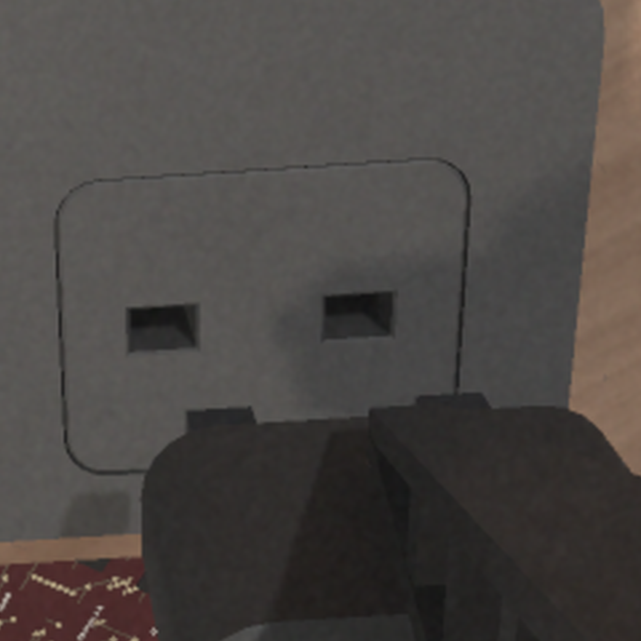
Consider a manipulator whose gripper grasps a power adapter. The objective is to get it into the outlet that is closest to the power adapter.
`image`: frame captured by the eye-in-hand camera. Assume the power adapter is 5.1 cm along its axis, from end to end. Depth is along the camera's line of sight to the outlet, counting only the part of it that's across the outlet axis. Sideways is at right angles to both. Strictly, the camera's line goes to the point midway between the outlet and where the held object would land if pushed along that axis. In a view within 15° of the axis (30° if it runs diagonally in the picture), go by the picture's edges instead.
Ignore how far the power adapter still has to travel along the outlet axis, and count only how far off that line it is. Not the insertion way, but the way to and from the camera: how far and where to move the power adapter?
2.0 mm farther from the camera
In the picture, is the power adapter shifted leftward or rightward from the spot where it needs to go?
It's shifted rightward.
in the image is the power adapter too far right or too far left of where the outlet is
too far right
